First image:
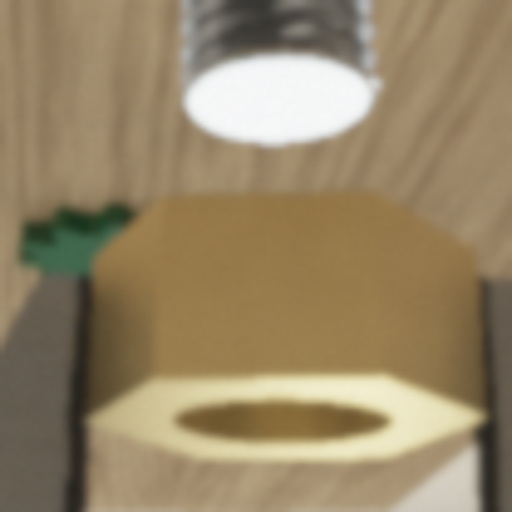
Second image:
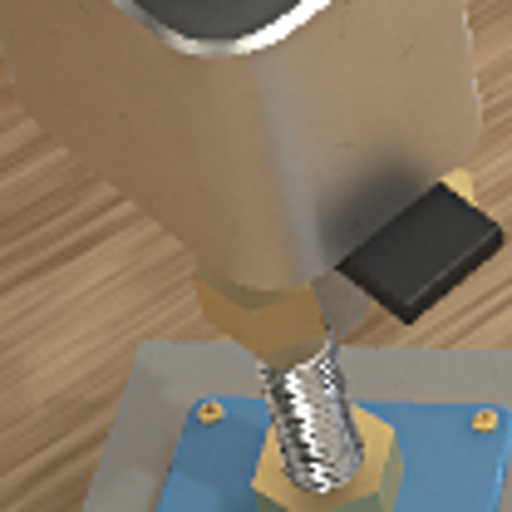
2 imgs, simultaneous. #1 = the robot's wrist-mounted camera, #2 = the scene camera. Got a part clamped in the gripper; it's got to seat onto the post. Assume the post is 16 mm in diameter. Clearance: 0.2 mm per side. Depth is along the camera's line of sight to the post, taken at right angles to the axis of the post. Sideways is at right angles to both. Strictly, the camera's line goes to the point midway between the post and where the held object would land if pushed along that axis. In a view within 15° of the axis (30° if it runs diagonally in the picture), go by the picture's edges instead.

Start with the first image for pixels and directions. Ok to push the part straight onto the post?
Not yet. Tilt the part's back end 2° to the right, pivoting on its leading end. Then push it straight on.
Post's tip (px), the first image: [278, 102]
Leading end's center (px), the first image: [283, 253]
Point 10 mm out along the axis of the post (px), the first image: [283, 216]
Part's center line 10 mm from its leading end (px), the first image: [283, 377]
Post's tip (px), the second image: [292, 338]
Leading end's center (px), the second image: [281, 294]
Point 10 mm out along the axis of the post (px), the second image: [283, 304]
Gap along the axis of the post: 13 mm
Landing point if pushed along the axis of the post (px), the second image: [292, 338]
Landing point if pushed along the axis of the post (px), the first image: [277, 102]

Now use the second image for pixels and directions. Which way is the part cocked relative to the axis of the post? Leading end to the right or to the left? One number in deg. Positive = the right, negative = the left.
-1

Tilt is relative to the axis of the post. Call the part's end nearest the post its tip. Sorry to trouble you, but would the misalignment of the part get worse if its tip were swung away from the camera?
Yes

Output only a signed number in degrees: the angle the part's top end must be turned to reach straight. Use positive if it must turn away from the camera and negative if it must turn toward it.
2
